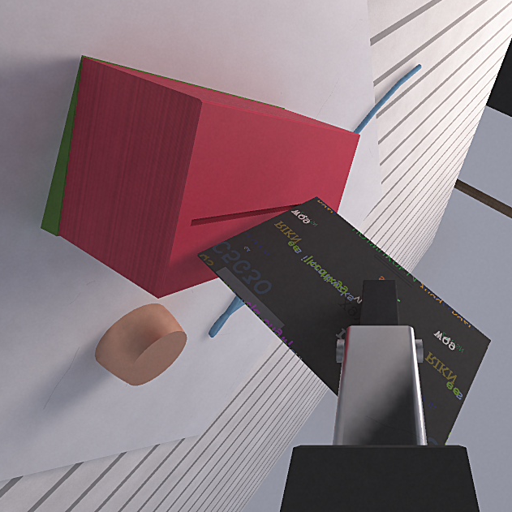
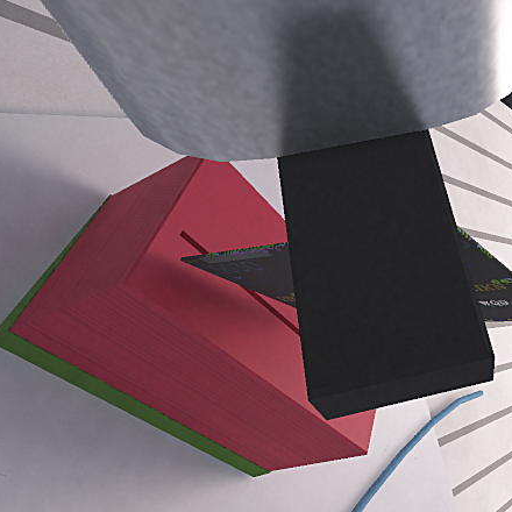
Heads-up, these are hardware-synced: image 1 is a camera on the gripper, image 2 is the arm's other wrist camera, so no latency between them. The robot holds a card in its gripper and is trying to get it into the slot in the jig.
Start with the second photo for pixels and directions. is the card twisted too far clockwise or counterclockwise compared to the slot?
counterclockwise
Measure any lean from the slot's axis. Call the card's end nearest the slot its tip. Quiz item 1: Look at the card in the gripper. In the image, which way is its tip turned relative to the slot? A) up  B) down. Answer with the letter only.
A
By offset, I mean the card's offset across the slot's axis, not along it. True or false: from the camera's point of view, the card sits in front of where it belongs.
True
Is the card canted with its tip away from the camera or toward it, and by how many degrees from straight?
Tip away from the camera, 13°
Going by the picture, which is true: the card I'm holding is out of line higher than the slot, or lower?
lower
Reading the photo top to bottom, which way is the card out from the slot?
Toward the bottom
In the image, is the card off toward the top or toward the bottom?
Bottom
